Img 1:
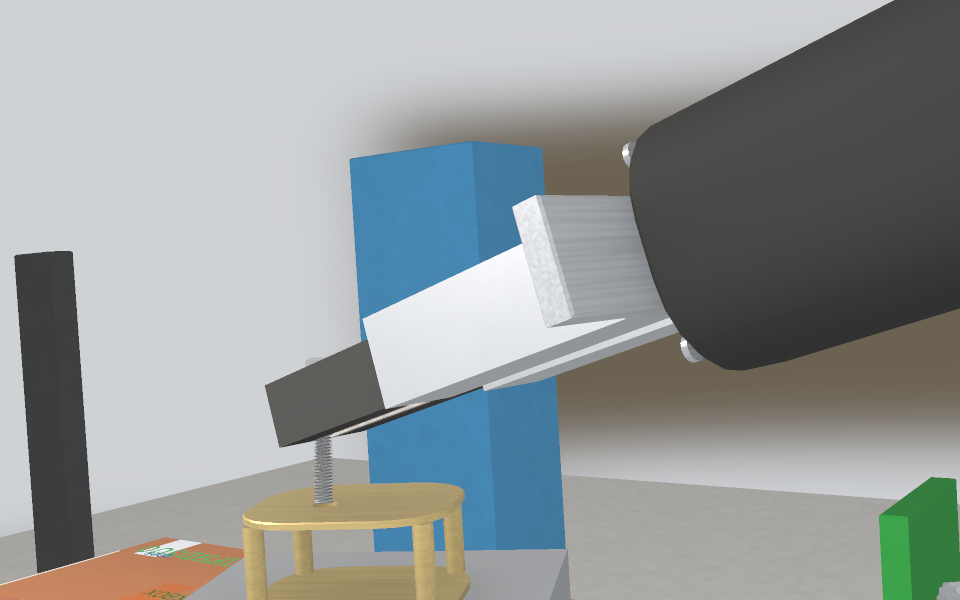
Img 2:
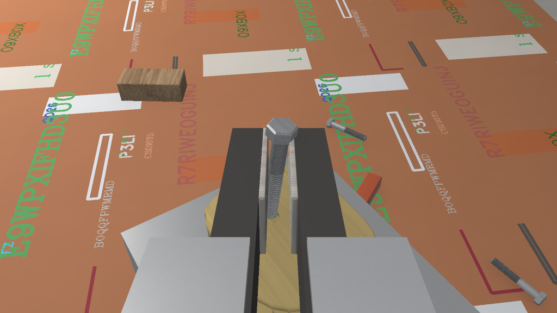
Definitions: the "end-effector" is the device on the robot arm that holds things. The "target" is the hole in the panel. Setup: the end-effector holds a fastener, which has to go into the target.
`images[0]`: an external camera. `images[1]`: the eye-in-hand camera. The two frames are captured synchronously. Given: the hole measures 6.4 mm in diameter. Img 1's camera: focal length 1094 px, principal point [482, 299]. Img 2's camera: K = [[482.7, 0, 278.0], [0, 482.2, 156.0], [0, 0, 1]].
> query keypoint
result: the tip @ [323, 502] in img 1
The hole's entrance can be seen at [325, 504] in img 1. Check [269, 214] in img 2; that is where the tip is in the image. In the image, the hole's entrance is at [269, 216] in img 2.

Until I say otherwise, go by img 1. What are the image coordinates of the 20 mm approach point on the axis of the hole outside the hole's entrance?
[320, 425]
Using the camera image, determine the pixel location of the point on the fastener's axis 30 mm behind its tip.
[322, 382]
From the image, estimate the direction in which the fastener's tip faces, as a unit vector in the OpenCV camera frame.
[0.02, 1.00, -0.09]
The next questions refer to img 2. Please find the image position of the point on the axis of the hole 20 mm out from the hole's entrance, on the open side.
[268, 173]
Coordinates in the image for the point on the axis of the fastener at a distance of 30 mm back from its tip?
[280, 142]
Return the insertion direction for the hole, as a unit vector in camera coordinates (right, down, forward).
[0.00, 0.72, 0.69]
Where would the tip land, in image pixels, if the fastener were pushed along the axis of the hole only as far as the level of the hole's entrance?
[269, 214]
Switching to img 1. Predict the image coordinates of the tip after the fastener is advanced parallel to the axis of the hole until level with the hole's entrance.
[323, 504]
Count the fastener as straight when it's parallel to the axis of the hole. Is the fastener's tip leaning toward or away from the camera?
It's leaning toward the camera.
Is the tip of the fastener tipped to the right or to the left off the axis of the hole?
left
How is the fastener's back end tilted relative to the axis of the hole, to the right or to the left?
right
